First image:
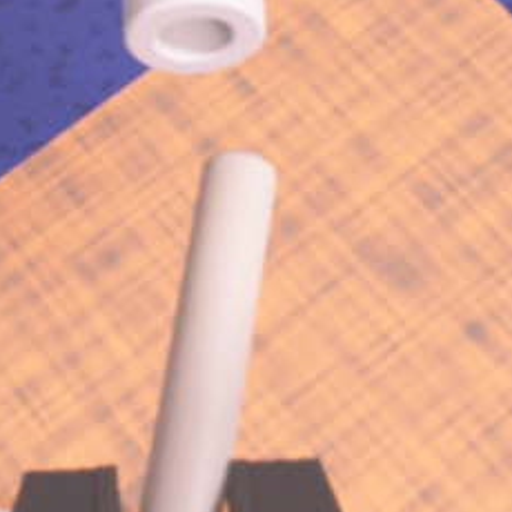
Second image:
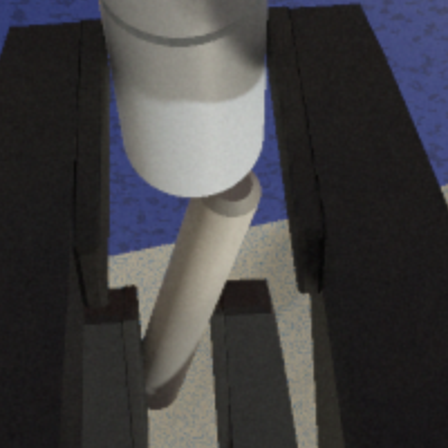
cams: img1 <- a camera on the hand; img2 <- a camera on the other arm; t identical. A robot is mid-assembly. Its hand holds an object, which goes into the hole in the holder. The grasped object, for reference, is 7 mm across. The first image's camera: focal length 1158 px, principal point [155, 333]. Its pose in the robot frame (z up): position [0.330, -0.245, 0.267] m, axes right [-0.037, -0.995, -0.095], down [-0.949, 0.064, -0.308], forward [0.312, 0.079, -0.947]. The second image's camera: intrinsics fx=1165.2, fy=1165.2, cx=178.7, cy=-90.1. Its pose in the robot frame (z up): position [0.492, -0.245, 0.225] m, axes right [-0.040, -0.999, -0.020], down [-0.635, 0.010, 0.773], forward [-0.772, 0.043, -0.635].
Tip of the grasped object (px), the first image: [240, 162]
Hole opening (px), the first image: [195, 39]
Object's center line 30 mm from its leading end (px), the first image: [188, 471]
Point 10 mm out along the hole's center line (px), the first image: [200, 134]
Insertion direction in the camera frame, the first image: [-0.04, -0.96, 0.28]
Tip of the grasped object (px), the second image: [230, 181]
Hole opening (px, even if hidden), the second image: [193, 133]
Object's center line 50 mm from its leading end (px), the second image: [158, 373]
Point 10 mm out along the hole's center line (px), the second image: [196, 177]
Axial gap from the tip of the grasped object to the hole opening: 13 mm
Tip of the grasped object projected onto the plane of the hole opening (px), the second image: [229, 125]
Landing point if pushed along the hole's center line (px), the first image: [232, 40]
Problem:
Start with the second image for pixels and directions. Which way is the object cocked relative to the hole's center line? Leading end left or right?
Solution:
Right
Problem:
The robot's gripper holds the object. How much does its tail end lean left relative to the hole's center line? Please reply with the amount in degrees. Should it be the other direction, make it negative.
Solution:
12
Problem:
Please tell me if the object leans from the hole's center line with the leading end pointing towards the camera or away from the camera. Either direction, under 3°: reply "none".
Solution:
Away
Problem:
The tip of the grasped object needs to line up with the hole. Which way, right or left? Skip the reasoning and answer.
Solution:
Left
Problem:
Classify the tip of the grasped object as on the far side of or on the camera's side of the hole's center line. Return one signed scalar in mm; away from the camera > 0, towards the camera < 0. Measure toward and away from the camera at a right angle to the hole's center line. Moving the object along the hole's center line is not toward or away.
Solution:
1
